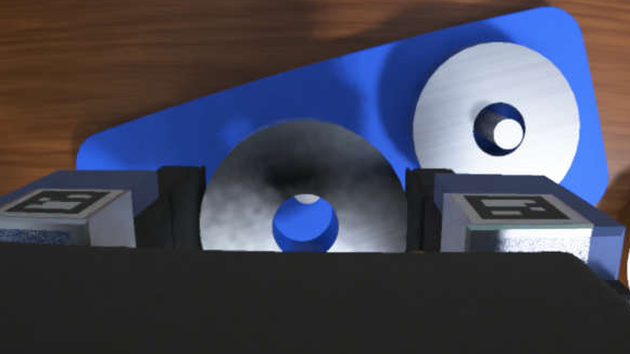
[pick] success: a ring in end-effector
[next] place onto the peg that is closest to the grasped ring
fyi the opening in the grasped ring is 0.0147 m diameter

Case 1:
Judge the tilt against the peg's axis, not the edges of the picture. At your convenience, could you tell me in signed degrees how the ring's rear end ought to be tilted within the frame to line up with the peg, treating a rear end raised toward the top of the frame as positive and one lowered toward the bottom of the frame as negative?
-3°

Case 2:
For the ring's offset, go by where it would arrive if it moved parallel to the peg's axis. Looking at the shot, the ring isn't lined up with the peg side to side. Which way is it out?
Left

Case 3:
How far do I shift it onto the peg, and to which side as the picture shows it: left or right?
1.2 mm to the right

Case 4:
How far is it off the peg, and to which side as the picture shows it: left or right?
1.2 mm to the left

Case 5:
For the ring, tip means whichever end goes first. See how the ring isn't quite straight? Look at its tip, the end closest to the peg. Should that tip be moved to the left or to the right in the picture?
Right

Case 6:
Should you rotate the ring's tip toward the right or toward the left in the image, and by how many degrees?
Toward the right, 7°

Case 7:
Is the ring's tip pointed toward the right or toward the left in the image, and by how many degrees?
Toward the left, 7°

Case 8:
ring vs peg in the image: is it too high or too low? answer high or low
low

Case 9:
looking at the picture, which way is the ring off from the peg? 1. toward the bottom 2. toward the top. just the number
1
